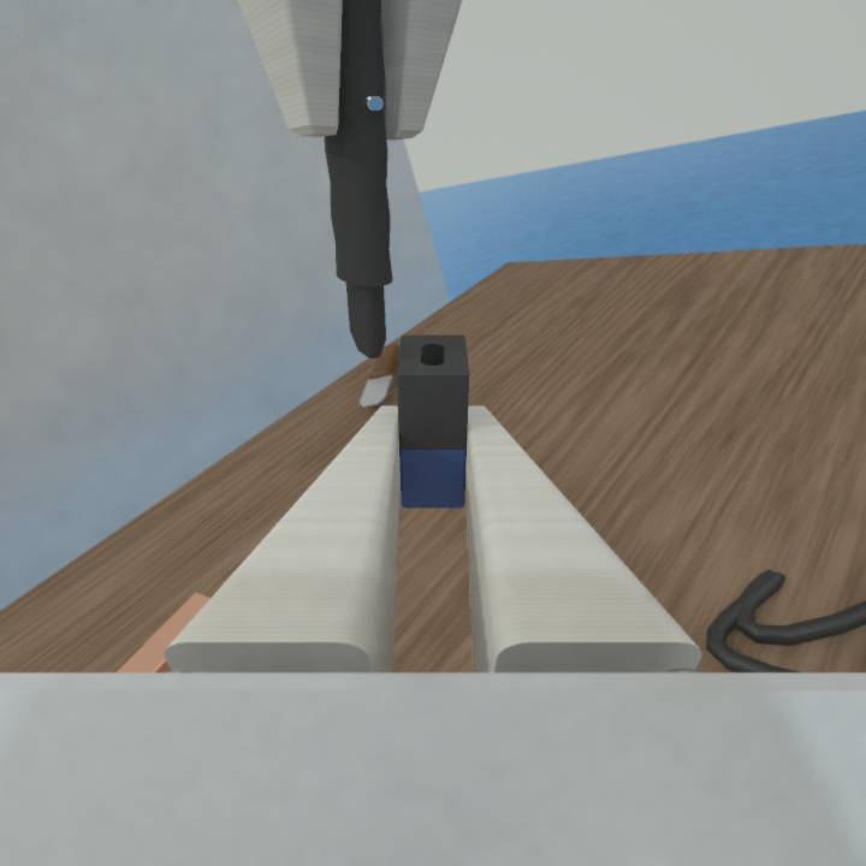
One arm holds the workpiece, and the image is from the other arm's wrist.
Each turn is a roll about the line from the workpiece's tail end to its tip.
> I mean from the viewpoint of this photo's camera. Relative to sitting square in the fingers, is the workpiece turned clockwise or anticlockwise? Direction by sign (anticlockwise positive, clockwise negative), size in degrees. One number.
0
